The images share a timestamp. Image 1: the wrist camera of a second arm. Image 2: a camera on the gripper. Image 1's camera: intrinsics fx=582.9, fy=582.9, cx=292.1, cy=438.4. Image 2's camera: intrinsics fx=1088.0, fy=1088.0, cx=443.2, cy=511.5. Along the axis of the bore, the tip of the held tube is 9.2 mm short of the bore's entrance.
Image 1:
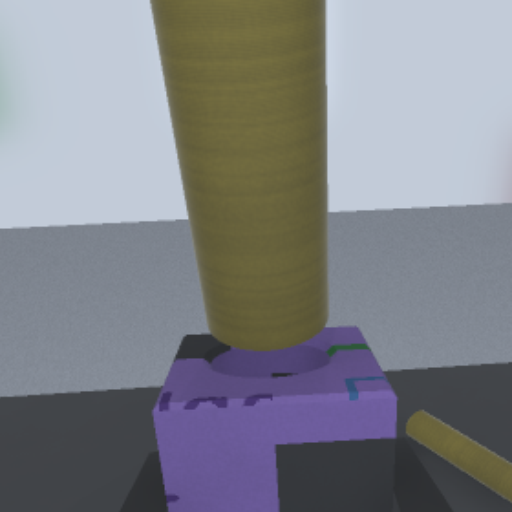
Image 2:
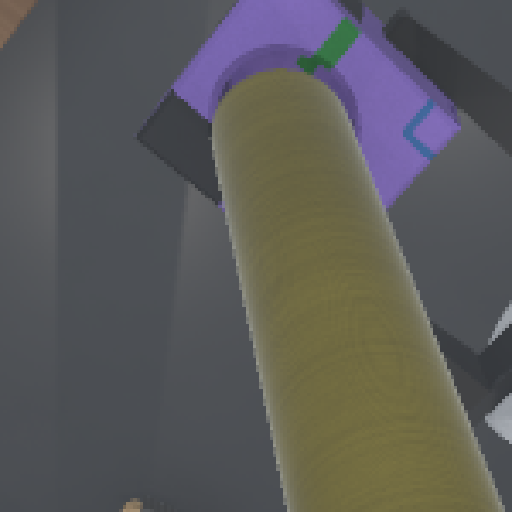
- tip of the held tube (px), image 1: (267, 315)
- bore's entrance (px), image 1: (270, 354)
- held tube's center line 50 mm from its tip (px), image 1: (244, 59)
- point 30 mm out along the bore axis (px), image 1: (262, 219)
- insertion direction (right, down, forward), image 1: [0.04, 0.89, 0.44]
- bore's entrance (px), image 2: (284, 125)
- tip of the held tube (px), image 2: (281, 137)
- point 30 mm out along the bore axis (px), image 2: (273, 167)
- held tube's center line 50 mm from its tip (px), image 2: (323, 276)
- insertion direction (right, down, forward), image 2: [-0.05, -0.55, 0.83]
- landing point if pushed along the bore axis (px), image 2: (284, 125)
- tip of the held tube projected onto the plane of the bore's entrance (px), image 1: (270, 354)
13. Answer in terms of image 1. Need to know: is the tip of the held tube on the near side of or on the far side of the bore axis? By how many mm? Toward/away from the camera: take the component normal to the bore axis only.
0.0 mm
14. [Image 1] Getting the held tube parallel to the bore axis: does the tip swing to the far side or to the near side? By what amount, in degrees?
near side, 17 deg
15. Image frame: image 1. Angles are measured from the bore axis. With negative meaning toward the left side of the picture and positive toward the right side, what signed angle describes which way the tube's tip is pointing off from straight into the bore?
+2°
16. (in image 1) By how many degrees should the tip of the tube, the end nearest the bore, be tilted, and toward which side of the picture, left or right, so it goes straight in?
2° to the left
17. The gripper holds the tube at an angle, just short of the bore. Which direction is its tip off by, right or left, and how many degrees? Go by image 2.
Left, 11 degrees
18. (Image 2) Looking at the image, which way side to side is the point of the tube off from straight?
Left
